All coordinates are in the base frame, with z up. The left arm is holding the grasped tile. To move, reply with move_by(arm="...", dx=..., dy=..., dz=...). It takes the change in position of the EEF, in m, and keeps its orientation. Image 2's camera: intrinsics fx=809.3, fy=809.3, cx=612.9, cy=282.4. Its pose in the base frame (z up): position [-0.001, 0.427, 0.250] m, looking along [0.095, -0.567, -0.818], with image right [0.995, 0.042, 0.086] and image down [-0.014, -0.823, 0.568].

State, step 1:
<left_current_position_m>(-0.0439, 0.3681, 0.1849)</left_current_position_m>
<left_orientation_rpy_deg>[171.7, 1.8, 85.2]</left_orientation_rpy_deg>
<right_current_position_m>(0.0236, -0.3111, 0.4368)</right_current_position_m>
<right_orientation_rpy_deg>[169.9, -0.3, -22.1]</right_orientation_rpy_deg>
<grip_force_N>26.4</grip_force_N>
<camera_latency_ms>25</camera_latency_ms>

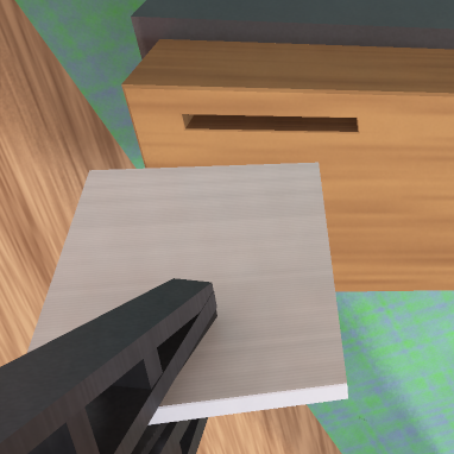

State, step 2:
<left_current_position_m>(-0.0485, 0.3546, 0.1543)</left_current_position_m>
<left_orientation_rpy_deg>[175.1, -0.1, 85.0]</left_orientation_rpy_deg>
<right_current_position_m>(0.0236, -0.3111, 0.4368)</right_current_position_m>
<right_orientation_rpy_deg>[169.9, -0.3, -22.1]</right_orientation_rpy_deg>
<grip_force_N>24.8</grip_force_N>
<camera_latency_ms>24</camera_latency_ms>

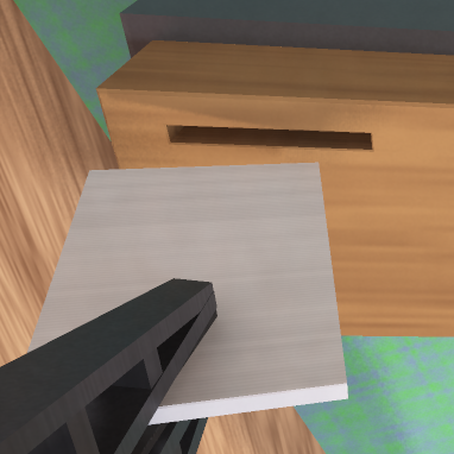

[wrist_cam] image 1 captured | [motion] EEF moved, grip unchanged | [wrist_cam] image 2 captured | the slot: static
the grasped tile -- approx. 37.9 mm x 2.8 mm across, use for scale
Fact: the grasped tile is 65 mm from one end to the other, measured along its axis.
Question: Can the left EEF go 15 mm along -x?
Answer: move_by(arm="left", dx=-0.0150, dy=0.0000, dz=0.0000)
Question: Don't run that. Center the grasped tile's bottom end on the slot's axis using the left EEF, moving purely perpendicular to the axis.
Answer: move_by(arm="left", dx=0.0075, dy=0.0006, dz=0.0000)
